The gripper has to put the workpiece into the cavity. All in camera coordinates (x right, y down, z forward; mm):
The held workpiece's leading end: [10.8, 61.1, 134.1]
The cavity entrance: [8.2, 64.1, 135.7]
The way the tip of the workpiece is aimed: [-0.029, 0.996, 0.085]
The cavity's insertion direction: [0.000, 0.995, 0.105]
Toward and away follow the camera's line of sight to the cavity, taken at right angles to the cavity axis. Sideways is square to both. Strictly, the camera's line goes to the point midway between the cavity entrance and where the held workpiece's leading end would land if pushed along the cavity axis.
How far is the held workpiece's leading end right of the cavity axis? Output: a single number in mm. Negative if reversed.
2.7
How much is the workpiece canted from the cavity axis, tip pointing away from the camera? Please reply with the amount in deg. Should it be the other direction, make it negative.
-1
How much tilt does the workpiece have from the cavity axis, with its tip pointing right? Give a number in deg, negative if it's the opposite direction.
-2
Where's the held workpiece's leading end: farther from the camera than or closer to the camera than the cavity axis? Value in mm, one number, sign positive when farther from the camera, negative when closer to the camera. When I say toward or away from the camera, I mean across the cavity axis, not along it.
-1.1
